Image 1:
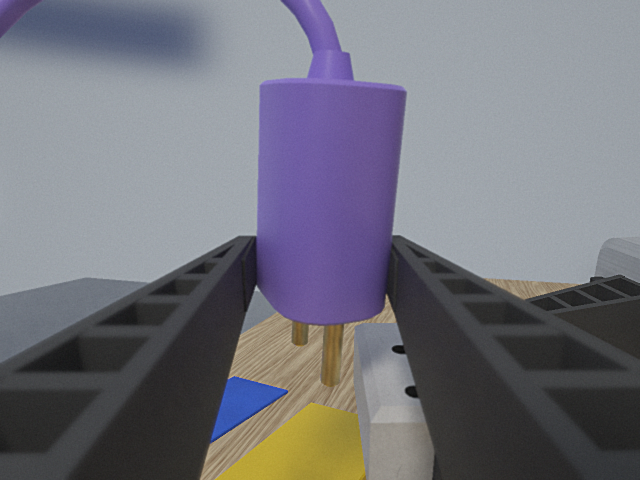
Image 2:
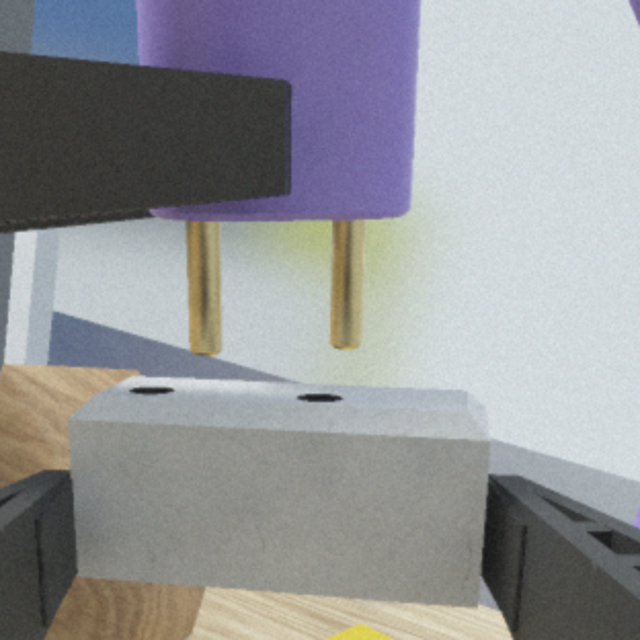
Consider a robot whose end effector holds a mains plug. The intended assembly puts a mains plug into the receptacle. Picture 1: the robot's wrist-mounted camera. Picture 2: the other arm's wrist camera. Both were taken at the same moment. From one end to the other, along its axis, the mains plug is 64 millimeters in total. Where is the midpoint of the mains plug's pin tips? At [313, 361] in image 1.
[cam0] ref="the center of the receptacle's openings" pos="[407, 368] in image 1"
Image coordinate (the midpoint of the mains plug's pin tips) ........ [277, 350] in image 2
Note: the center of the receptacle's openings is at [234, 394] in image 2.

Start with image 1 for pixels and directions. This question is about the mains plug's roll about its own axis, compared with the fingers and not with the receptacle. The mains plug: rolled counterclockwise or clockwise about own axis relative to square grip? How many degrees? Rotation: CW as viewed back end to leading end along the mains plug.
Counterclockwise, 23°
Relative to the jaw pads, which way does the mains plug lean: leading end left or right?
Left
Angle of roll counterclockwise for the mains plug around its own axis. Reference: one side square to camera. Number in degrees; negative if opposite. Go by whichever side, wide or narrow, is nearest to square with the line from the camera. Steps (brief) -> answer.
Across its leading end, its midline runs from [305, 362] to [321, 360]
Square to the camera, that would run from [305, 360] to [322, 361]
So it's rolled about 25° counterclockwise
Answer: 25
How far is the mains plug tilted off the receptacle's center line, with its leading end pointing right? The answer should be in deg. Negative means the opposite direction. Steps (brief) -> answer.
Leading end at [313, 361]
50 mm back along its center line: [326, 152]
If it were straight, that would be at [312, 152]
The difference has a component of 13.4 px right
At about 4.67 px/mm, that's 13.4 / 4.67 = 2.9 mm
Its back end leans asin(2.9 / 50) = 3° that way, so its leading end points left
Answer: -3
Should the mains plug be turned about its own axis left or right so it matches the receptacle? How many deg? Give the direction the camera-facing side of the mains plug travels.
Left, 23°
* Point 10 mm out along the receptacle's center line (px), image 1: [410, 331]
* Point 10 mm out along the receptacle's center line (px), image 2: [234, 302]
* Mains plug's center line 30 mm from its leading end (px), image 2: [277, 106]
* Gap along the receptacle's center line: 1.8 mm
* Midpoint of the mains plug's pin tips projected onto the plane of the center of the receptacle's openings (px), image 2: [277, 363]
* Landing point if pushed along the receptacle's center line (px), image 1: [313, 367]
